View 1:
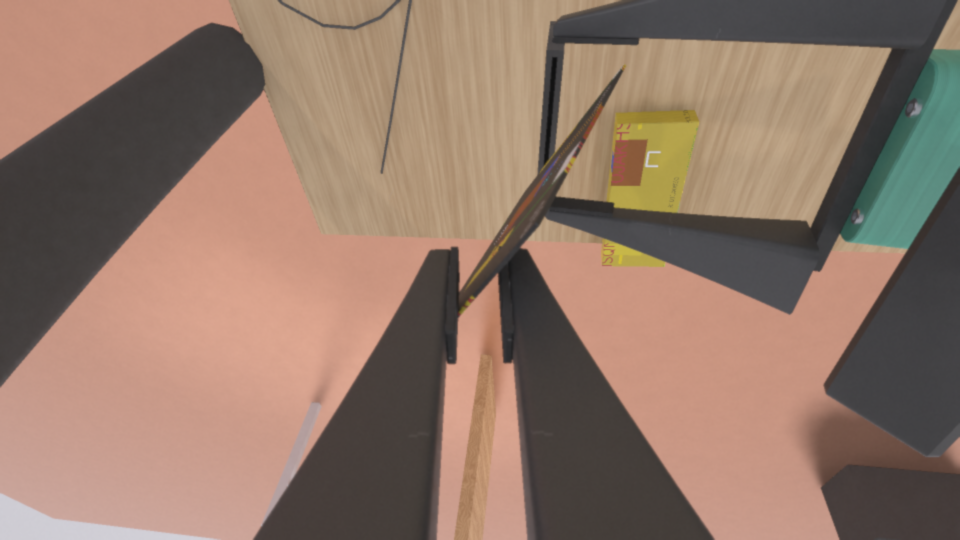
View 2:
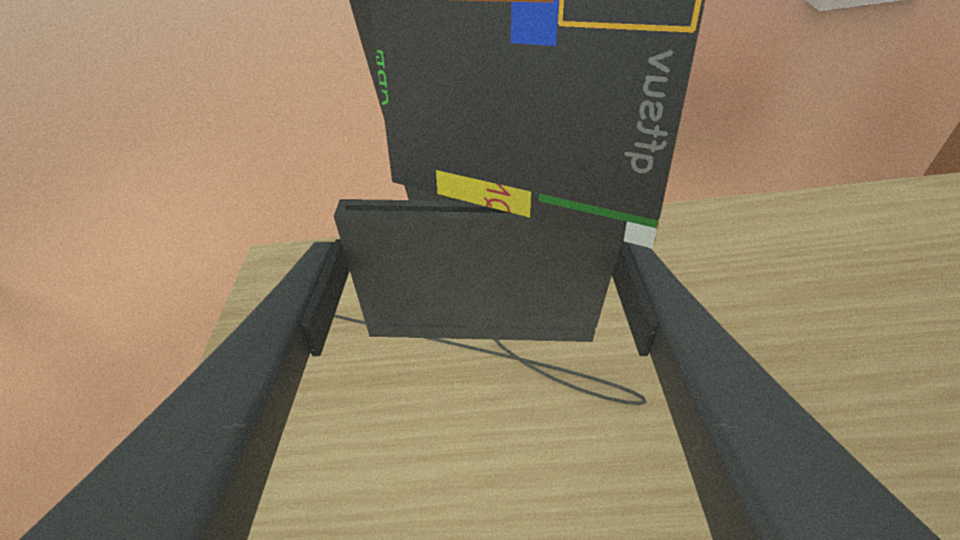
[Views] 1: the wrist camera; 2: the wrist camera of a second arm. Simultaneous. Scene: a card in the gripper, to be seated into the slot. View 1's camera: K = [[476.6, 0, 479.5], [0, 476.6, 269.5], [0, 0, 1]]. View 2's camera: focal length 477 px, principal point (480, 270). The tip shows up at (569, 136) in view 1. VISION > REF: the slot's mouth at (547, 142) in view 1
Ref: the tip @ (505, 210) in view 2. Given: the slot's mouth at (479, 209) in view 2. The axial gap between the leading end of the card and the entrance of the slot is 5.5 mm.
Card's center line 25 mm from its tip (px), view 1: (548, 170)
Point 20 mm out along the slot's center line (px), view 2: (479, 119)
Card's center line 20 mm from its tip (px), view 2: (506, 98)
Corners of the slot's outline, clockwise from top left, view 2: (349, 204), (611, 209), (613, 214), (347, 210)
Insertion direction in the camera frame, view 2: [0.00, 0.68, 0.73]
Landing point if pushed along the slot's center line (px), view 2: (504, 232)
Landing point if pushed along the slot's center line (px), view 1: (569, 129)
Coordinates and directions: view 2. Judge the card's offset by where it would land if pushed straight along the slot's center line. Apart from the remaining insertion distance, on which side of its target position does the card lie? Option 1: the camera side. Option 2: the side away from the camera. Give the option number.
1
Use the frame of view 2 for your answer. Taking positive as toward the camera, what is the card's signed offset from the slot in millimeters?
+6.8 mm
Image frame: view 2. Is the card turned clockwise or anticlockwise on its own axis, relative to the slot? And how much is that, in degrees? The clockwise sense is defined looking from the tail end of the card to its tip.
30 degrees clockwise
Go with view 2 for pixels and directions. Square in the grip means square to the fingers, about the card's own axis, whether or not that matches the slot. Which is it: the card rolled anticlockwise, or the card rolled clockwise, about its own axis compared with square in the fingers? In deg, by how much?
30 degrees clockwise
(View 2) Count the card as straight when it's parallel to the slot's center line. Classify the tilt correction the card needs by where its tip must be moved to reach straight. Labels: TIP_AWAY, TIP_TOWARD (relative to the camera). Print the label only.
TIP_AWAY
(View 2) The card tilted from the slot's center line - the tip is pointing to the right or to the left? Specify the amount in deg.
1 degree right
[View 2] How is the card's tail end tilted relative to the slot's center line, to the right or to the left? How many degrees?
1 degree left
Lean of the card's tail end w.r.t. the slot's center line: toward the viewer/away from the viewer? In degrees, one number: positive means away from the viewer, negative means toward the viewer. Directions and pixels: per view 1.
0
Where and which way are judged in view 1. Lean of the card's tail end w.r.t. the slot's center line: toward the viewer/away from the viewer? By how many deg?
0 degrees
